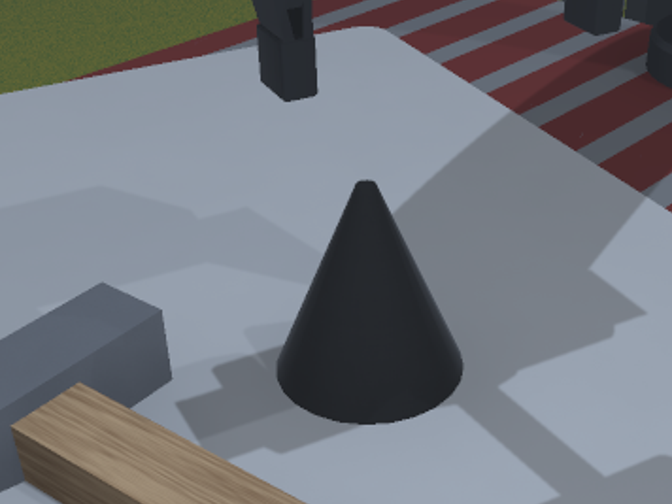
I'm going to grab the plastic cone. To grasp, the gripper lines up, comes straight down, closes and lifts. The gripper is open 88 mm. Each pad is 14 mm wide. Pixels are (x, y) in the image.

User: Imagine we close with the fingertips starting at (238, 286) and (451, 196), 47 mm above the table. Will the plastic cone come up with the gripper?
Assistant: Yes
